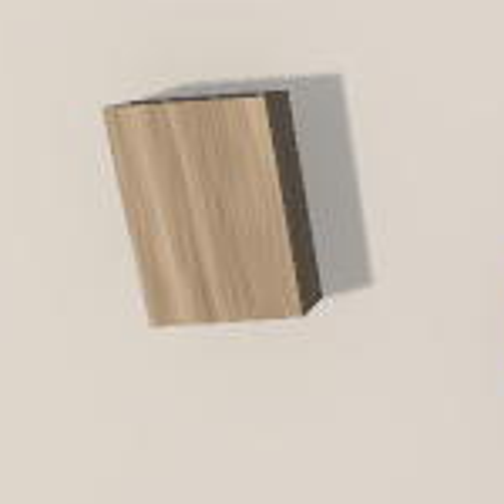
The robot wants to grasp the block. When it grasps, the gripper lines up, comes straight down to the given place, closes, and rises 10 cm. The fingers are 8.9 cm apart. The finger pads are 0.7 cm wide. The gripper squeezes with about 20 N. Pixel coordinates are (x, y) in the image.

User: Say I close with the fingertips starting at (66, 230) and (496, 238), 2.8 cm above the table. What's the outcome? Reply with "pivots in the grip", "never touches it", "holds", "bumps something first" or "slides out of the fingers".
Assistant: never touches it
